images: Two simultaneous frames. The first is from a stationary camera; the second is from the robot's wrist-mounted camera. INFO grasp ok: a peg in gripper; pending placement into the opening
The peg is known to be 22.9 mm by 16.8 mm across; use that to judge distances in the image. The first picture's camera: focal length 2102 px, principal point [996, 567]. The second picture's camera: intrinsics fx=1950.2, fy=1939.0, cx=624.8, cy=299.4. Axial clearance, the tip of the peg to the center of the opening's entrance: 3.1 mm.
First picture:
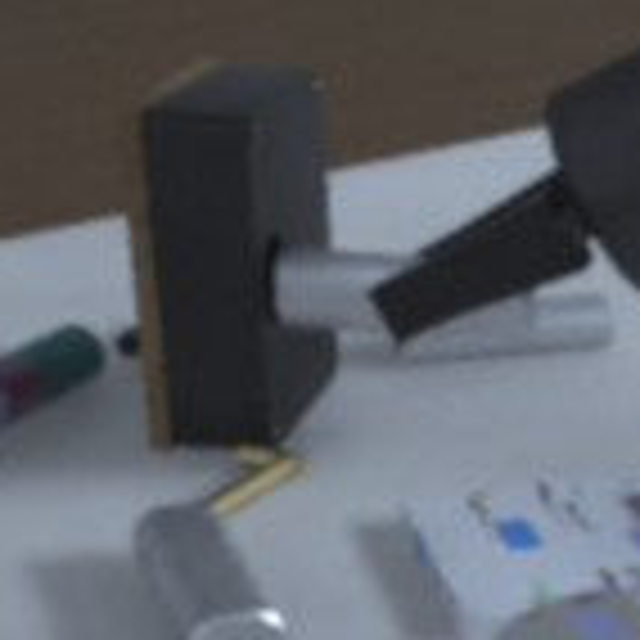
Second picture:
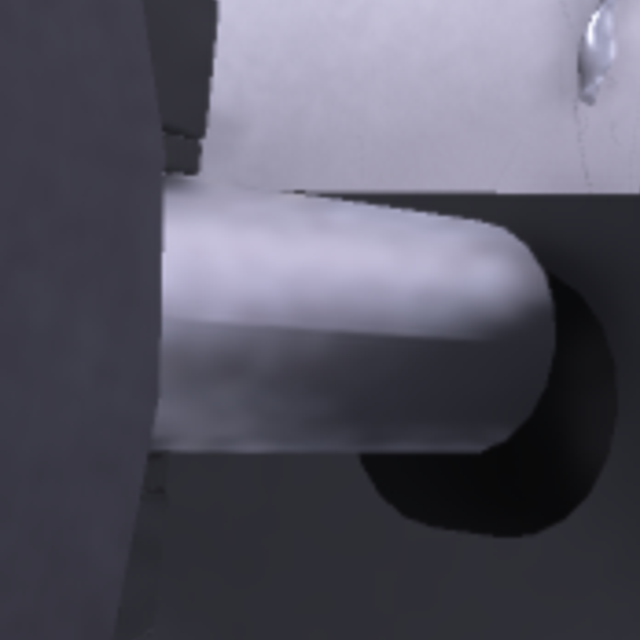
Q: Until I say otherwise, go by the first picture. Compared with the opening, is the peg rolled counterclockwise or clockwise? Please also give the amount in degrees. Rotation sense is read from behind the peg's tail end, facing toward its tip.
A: Clockwise, 2°

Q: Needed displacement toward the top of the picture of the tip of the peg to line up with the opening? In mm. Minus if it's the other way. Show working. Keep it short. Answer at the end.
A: Tip at [281, 287], opening at [275, 278]
Gap along the axis ≈ 3.1 mm
Pushed straight in, it lands at [270, 286]
Its miss has a component of 8.4 px toward the bottom of the picture
Scale that way ≈ 3.52 px/mm
Offset = 8.4 / 3.52 = 2.4 mm
=> 2.4

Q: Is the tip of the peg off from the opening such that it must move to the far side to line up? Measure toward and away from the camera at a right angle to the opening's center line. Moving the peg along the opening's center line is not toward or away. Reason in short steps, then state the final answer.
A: The first picture: tip at [281, 287], opening at [275, 278]
The second picture: tip at [443, 333], opening at [476, 398]
Let g be the gap along the axis, d the offset away from the first picture's camera, and s the offset downward in the first picture
s ≈ 2.4 mm
In the first picture it looks 1.8 mm out along the axis: 0.96 g + 0.28 d = 1.8
In the second picture it looks -4.7 mm across the axis (down is positive): 0.94 d - 0.35 s = -4.7
Solving: g = 3.1 mm, d = -4.1 mm
=> Yes
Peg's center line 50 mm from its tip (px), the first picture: [458, 298]
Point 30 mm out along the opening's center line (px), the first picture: [380, 284]
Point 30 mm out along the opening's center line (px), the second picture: [158, 385]
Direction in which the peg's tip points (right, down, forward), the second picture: [0.59, 0.07, 0.80]
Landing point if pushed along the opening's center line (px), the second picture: [470, 335]

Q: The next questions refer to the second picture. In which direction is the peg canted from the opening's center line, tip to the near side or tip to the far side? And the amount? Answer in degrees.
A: 0°

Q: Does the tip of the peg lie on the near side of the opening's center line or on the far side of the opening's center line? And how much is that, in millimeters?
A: Far side, 1.0 mm

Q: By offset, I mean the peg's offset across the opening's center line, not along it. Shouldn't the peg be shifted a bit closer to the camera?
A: Yes
